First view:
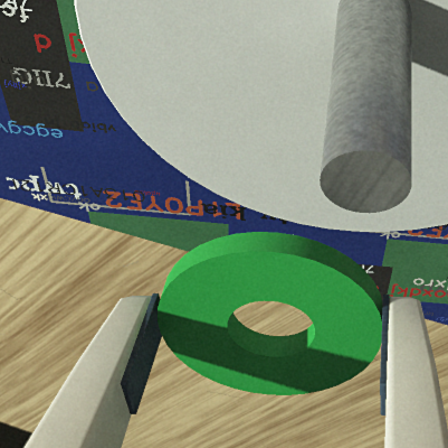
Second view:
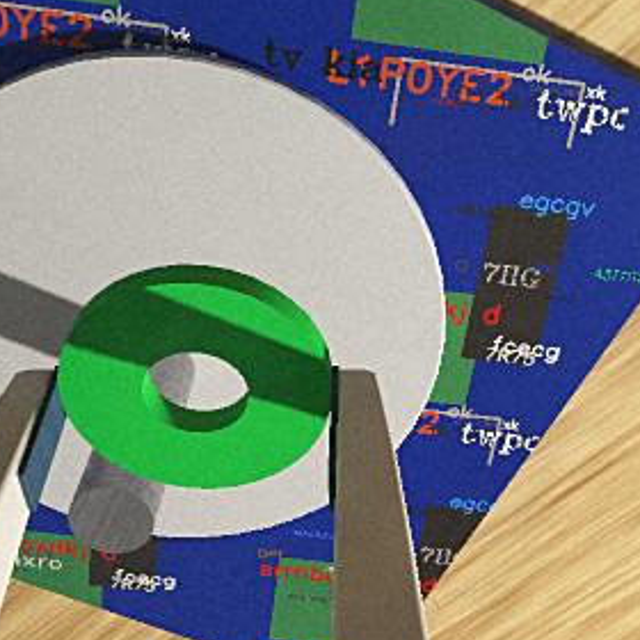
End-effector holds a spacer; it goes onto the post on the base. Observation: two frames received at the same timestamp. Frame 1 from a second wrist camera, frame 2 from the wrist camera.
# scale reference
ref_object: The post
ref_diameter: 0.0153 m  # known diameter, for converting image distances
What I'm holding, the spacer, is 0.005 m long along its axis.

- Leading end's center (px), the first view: (274, 309)
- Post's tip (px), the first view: (365, 183)
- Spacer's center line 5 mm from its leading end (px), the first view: (271, 329)
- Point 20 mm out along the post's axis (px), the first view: (360, 282)
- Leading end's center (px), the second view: (200, 372)
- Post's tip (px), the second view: (110, 521)
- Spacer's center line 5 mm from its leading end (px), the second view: (195, 393)
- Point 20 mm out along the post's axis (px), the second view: (81, 610)
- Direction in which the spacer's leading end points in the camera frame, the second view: [0.00, -0.54, 0.84]
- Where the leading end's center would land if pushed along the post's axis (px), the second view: (202, 363)
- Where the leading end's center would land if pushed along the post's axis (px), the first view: (276, 298)

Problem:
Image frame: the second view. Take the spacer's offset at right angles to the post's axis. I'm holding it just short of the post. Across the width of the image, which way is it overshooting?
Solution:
To the right.

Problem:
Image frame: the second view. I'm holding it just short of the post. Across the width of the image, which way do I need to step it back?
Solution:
To the left.

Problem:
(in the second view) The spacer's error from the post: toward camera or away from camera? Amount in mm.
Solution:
Toward camera, 37.8 mm.

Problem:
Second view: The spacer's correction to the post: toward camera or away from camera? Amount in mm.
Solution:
Away from camera, 37.8 mm.

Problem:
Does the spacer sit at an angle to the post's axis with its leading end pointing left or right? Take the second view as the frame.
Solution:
Left

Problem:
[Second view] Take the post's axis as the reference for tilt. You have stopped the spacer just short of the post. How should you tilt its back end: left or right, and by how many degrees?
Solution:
Left, 2°

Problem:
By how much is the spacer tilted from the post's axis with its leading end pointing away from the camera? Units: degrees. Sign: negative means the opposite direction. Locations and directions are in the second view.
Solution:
-6

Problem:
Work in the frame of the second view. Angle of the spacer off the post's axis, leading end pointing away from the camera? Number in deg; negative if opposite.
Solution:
-6

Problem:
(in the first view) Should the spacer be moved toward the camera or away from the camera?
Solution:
toward the camera

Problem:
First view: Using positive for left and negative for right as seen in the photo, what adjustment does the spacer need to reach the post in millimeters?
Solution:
-13.9 mm

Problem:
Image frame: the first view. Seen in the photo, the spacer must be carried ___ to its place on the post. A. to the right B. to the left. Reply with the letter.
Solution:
A

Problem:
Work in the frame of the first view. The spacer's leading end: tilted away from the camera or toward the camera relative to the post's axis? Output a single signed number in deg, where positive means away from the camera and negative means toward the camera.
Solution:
7

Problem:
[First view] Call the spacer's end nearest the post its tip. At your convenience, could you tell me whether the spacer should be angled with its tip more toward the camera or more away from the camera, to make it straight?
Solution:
Toward
